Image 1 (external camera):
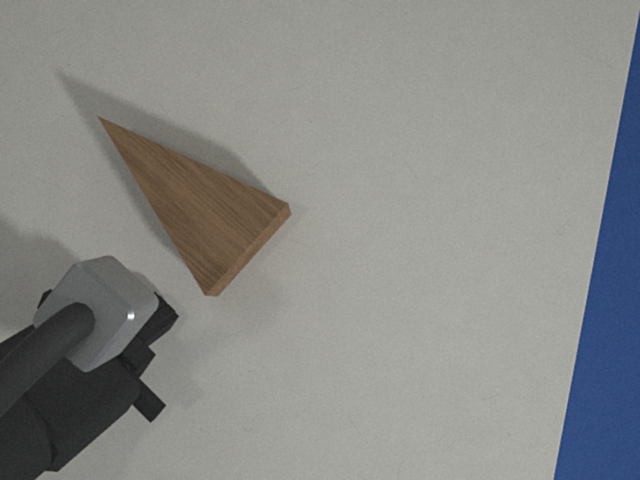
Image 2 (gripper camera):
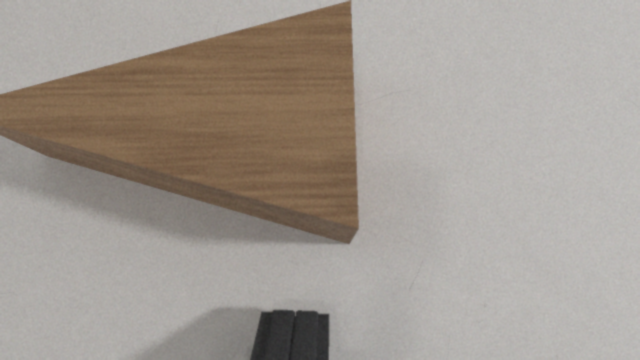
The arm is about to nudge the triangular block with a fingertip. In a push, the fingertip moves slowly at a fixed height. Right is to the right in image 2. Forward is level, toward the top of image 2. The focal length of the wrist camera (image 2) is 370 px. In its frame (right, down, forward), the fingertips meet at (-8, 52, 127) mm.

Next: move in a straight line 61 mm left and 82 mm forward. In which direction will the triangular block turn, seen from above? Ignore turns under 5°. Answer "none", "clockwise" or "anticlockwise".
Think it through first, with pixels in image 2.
The push goes from (295, 331) to (147, 112).
In image 2, it goes mostly up.
The center of mass is at (233, 133). Projected to the push's height, it's at (241, 146).
The push's line passes left of the center of mass.
Pushing up, left of the center of mass, turns it clockwise.
Answer: clockwise

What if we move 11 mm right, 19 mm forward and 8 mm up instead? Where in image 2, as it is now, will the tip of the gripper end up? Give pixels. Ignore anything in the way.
(326, 274)

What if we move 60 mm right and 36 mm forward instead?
(462, 226)
